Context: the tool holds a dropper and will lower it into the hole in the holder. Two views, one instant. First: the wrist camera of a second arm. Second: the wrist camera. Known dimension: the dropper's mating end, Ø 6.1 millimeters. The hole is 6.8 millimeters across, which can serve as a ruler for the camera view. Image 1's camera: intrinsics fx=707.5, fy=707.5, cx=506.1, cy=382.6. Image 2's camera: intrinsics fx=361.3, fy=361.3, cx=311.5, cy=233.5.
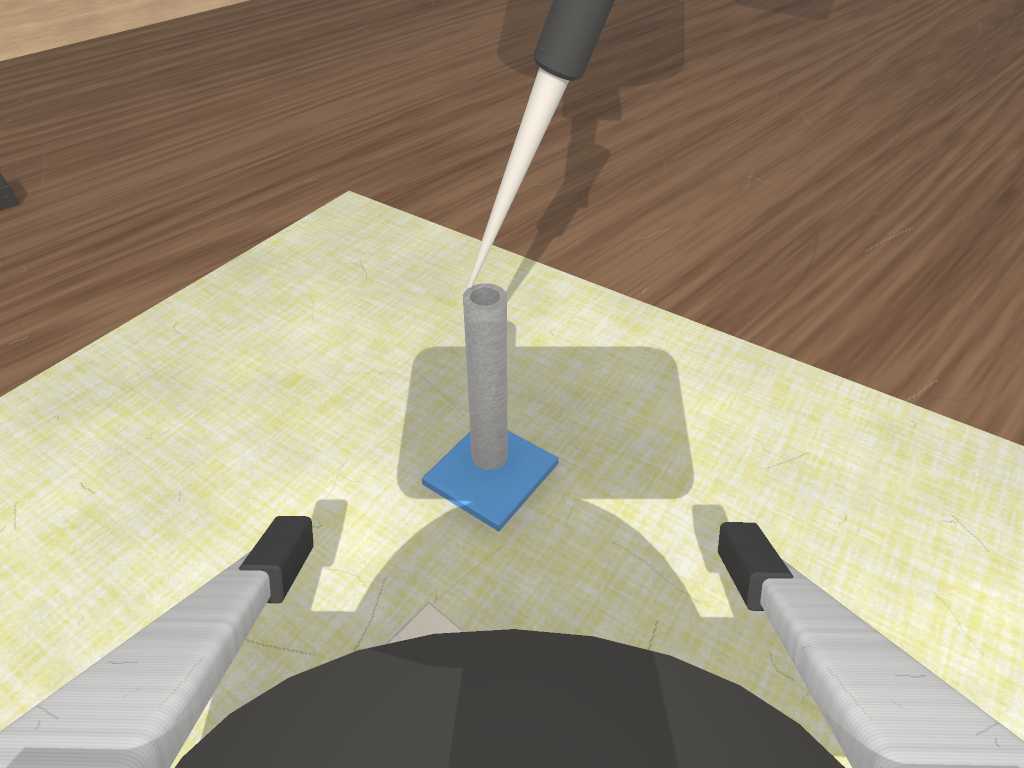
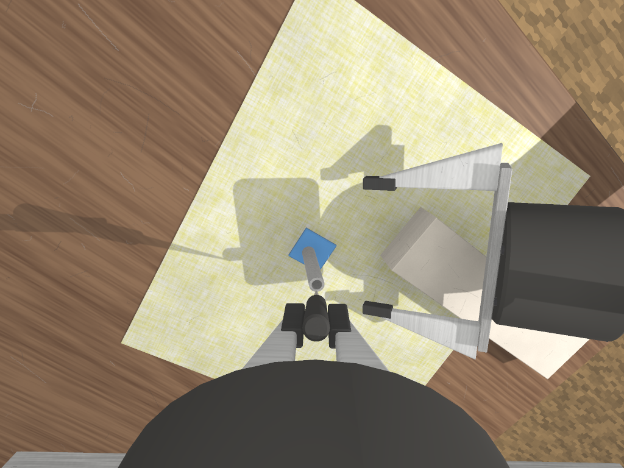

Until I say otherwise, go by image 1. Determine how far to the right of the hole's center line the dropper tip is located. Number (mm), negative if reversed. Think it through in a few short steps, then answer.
Leading end at [469, 285], hole at [485, 296]
Gap along the axis ≈ 2.5 mm
Pushed straight in, it lands at [470, 294]
Its miss has a component of 14.8 px to the left
Scale that way ≈ 4.39 px/mm
Offset = 14.8 / 4.39 = 3.4 mm
So: -3.4

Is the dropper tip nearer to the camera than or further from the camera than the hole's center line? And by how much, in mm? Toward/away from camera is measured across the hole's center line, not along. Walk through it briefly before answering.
Image 1: leading end at [469, 285], hole at [485, 296]
Image 2: leading end at [316, 291], hole at [316, 284]
Let g be the gap along the axis, d the offset away from image 1's camera, and s the offset to the right in image 1
s ≈ -3.4 mm
In image 1 it looks 2.5 mm out along the axis: 0.8 g + 0.6 d + 0.01 s = 2.5
In image 2 it looks -1.2 mm across the axis (right is positive): -0.99 d + 0.12 s = -1.2
Solving: g = 2.6 mm, d = 0.8 mm
So: 0.8 mm further

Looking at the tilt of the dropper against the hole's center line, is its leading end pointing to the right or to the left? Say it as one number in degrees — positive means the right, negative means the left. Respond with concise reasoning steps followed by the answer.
Leading end at [469, 285]
50 mm back along its center line: [557, 66]
If it were straight, that would be at [459, 55]
The difference has a component of 99.5 px to the right
At about 5.52 px/mm, that's 99.5 / 5.52 = 18.0 mm
Its rear end leans asin(18.0 / 50) = 21° that way, so its leading end points to the left
So: -21

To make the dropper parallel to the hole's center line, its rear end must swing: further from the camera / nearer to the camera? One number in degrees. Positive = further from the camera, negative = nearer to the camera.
-4

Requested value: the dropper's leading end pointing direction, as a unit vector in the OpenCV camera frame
[-0.36, 0.73, 0.58]

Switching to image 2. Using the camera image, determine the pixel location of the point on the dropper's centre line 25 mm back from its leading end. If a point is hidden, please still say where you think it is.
[316, 297]

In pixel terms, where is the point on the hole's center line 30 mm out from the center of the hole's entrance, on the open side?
[323, 309]

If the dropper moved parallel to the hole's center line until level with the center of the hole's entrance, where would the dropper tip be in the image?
[316, 289]

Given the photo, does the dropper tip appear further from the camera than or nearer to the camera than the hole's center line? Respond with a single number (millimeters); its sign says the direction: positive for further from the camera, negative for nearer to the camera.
+3.2
